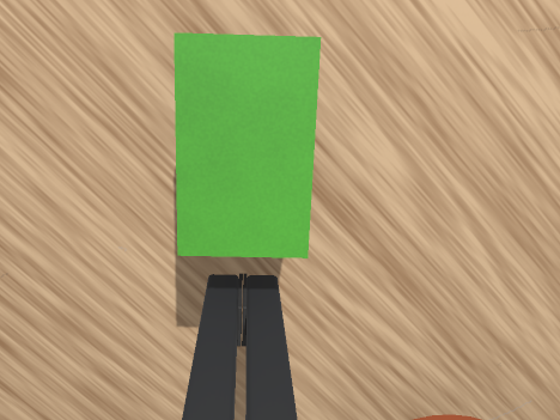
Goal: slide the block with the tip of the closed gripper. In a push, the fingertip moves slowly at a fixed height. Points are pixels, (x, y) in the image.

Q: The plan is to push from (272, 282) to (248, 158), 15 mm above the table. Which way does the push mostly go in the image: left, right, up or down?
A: up

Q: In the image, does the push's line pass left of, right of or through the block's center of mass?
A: Through it

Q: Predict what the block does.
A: It slides along with almost no turn.
